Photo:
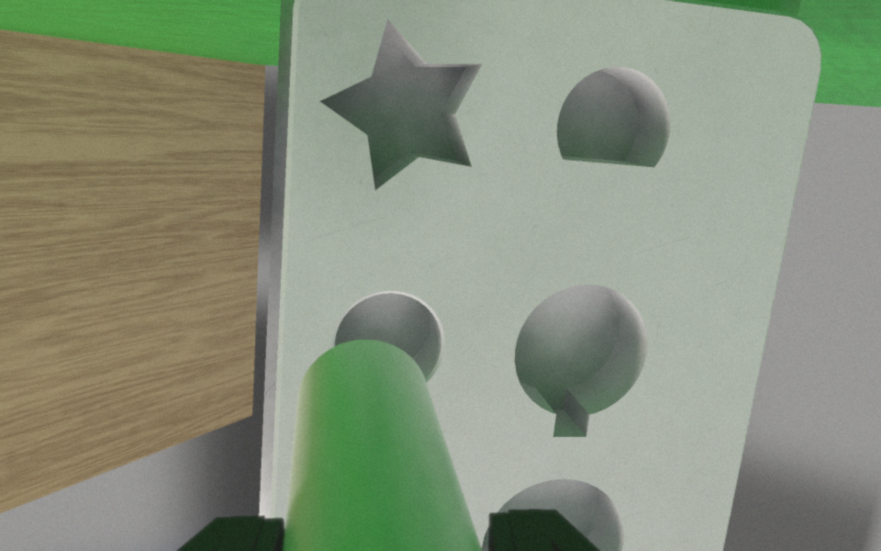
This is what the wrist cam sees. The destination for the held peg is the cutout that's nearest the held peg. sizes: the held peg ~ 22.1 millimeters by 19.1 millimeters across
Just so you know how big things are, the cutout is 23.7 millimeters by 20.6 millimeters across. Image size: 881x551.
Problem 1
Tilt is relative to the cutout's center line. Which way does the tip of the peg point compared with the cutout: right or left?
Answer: Right

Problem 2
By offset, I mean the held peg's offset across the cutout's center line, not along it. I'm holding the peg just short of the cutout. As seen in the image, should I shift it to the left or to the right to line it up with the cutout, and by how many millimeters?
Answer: To the right, 6 mm

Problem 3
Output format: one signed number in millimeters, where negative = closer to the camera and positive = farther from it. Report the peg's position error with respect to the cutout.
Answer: -4

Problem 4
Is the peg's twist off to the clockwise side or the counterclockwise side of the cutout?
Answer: counterclockwise

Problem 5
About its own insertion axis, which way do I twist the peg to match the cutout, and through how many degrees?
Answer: Clockwise, through 6 degrees.

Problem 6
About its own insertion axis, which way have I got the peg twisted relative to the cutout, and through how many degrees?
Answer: Counterclockwise, through 6 degrees.
